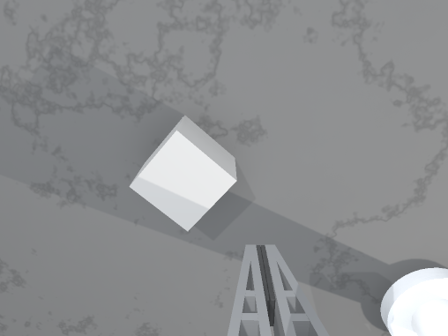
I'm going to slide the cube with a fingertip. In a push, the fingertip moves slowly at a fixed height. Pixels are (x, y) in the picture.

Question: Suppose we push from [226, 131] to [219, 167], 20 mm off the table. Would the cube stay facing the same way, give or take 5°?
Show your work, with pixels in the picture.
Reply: In the picture, it goes mostly down.
The center of mass is at [186, 171]. Projected to the push's height, it's at [187, 167].
The push's line passes right of the center of mass.
Pushing down, right of the center of mass, turns it clockwise.
Answer: No.
